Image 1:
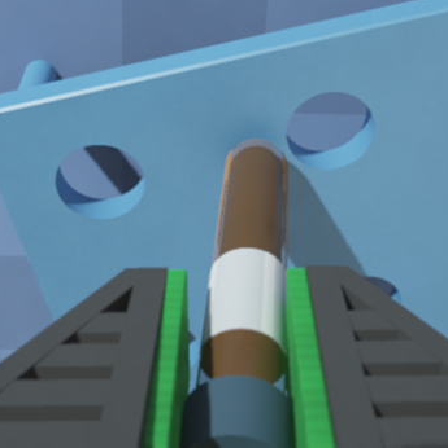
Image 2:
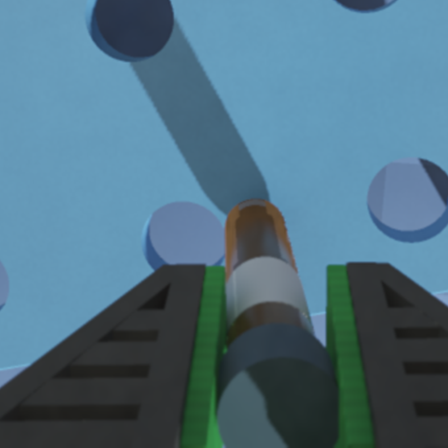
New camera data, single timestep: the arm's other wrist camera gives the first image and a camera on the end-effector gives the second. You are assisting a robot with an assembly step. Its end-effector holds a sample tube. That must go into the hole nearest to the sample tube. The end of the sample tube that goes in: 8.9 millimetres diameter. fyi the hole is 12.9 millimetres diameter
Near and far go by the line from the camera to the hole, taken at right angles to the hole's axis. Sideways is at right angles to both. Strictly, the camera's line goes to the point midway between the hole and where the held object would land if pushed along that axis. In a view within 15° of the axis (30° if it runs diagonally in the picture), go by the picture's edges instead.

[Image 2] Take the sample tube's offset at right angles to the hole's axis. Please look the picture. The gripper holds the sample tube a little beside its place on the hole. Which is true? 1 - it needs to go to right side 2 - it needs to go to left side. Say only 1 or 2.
2

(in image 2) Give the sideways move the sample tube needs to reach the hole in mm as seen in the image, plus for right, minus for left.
-8.8 mm

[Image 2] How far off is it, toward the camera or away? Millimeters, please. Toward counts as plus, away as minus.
+7.2 mm

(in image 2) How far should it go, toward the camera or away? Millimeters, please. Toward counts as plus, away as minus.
-7.2 mm

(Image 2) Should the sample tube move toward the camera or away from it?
away

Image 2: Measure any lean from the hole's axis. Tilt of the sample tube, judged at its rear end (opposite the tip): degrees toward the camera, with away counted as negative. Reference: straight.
3.7°

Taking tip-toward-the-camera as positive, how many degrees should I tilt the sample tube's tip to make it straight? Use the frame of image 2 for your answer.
3.7 degrees

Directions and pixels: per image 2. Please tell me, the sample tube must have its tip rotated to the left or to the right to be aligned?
To the right.
